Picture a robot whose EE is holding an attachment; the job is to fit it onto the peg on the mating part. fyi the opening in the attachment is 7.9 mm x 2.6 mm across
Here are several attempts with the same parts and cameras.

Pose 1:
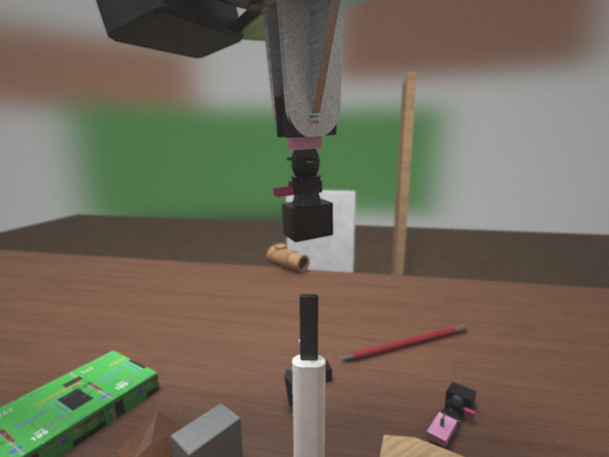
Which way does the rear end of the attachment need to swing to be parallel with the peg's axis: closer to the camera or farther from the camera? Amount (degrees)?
Farther, 4 degrees
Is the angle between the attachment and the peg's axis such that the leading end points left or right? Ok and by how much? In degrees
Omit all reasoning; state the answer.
Right, 2 degrees
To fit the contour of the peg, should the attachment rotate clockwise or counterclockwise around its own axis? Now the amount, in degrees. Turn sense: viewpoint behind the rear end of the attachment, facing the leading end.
Clockwise, 29 degrees

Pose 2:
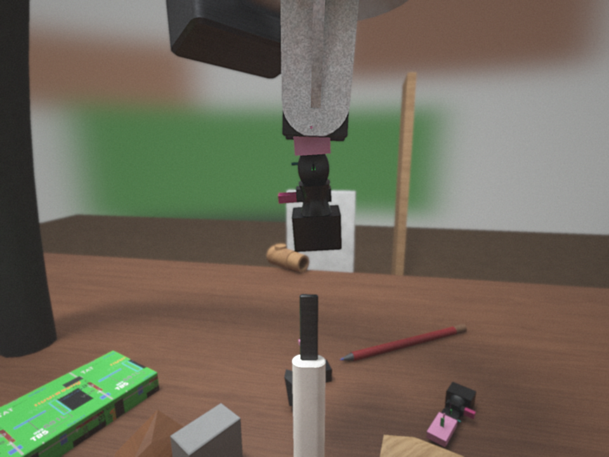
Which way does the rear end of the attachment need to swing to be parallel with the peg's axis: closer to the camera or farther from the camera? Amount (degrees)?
Farther, 9 degrees
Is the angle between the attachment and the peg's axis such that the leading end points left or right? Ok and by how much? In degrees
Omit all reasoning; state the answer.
Right, 3 degrees
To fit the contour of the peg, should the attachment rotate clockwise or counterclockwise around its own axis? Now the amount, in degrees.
Clockwise, 1 degree

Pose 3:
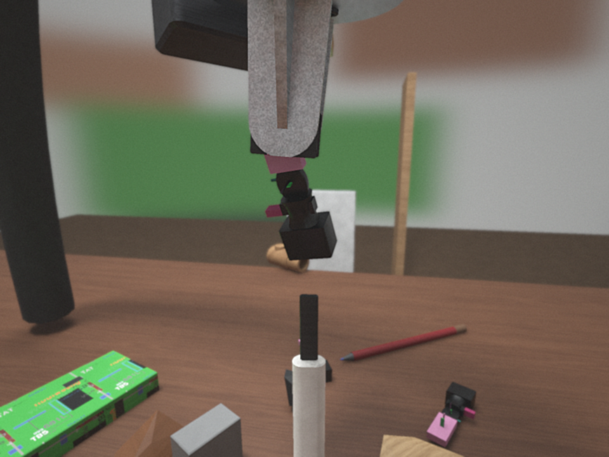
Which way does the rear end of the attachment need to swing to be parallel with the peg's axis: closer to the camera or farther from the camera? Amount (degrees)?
Farther, 16 degrees
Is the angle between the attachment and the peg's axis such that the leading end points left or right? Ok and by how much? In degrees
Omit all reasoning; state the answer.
Right, 15 degrees
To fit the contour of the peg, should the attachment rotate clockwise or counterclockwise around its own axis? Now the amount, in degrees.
Counterclockwise, 16 degrees

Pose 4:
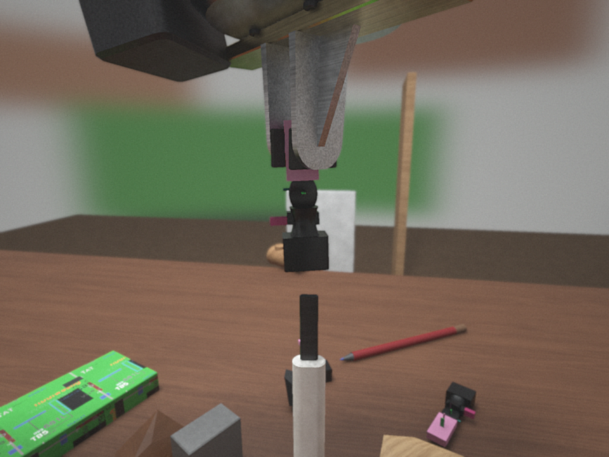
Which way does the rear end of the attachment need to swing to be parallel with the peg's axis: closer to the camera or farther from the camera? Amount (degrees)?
Closer, 2 degrees
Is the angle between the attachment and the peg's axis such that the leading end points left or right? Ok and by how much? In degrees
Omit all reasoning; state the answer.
Right, 2 degrees
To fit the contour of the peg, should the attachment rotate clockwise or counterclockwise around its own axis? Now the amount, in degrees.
Clockwise, 6 degrees

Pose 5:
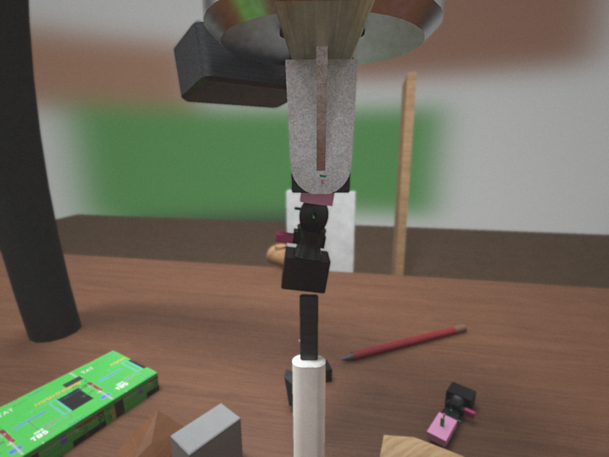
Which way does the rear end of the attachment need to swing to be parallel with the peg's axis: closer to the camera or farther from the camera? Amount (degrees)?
Farther, 5 degrees
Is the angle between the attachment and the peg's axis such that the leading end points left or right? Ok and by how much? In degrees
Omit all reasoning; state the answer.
Left, 9 degrees
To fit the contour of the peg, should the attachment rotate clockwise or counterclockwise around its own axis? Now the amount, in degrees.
Clockwise, 5 degrees

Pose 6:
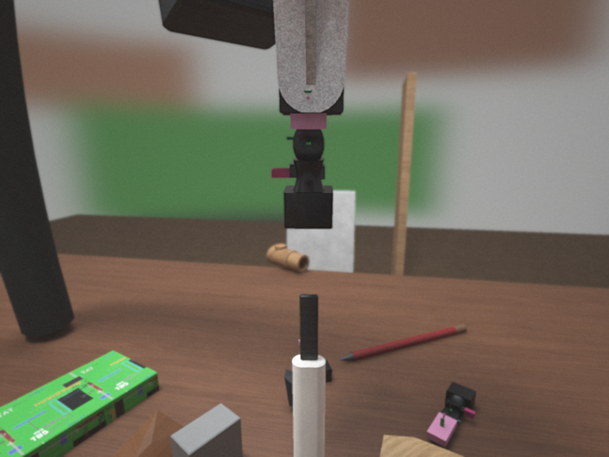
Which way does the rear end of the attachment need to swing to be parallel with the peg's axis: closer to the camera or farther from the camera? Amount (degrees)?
Farther, 6 degrees
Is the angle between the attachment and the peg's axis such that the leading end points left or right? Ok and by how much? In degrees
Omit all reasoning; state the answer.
0 degrees
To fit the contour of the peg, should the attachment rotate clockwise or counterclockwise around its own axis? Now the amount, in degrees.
0 degrees

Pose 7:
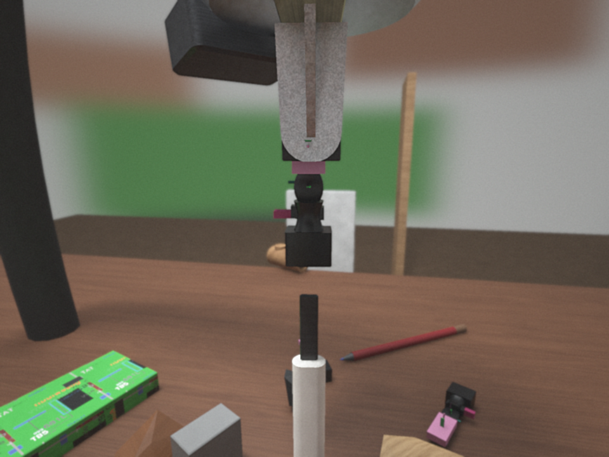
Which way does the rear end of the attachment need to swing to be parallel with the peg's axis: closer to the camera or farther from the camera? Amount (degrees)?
0 degrees
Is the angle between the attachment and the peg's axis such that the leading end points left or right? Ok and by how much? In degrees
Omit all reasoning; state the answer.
0 degrees
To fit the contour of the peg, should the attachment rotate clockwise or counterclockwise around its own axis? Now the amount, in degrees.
0 degrees

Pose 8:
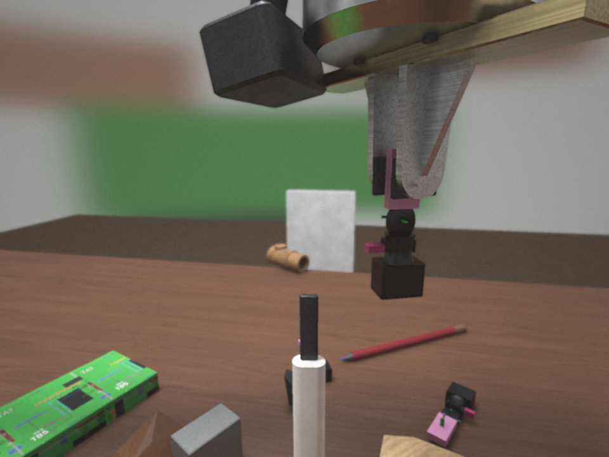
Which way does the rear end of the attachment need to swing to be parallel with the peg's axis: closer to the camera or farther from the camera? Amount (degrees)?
0 degrees
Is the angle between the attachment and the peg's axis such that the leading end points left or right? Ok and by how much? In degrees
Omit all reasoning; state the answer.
0 degrees
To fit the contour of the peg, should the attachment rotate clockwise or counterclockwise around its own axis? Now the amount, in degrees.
Clockwise, 12 degrees
